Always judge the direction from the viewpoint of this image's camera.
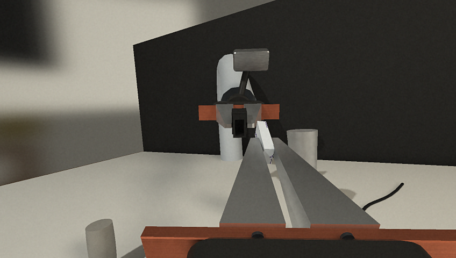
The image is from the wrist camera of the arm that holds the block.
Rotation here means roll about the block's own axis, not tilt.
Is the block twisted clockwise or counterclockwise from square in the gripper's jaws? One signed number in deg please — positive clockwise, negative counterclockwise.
6
